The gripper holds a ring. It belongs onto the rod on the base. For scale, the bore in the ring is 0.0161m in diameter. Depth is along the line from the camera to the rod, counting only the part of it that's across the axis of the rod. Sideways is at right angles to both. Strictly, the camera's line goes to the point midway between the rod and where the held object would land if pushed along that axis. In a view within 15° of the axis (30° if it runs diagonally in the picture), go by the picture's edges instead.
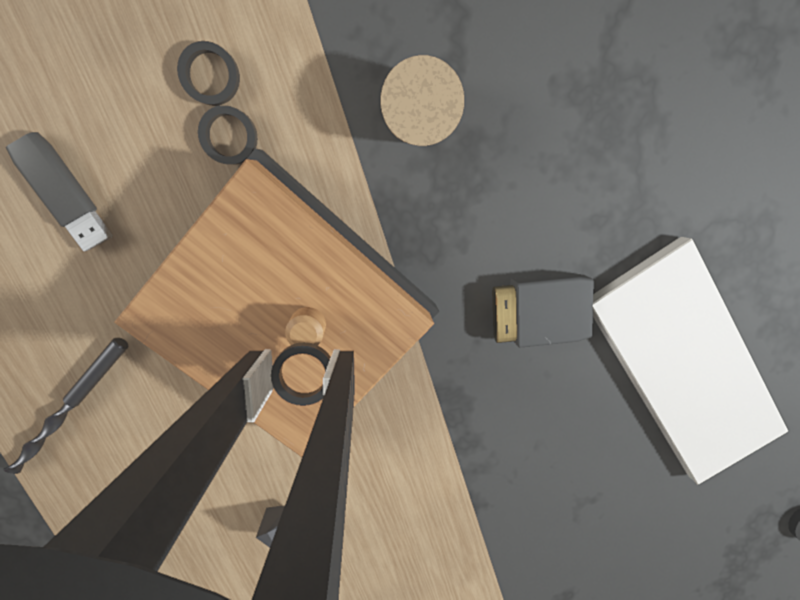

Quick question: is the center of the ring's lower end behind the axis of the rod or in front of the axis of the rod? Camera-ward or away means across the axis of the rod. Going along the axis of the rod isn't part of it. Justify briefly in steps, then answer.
Leading end at [304, 371], rod at [303, 335]
Gap along the axis ≈ 2.2 mm
Pushed straight on, it lands at [305, 369]
Its miss has a component of 31.6 px away from the viewer
Scale that way ≈ 2.57 px/mm
Offset = 31.6 / 2.57 = 12.3 mm
Answer: Behind

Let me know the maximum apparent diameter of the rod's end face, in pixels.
27

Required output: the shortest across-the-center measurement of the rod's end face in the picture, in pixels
25

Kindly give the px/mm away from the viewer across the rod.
2.6

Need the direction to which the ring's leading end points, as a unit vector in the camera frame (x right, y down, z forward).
[-0.07, -0.17, 0.98]

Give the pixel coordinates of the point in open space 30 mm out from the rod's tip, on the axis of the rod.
[289, 369]
